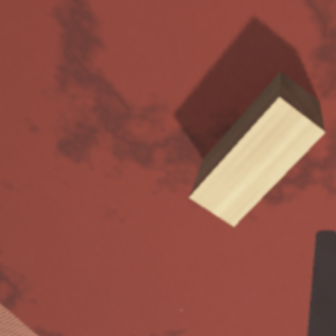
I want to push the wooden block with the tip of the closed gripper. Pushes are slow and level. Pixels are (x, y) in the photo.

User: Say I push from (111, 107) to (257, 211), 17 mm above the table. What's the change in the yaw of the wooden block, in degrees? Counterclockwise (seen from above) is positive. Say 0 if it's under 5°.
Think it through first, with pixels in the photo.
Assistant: In the photo, it goes mostly right.
The center of mass is at (257, 147).
The push's line passes below the center of mass.
Pushing right, below the center of mass, turns it counterclockwise.
Answer: 53
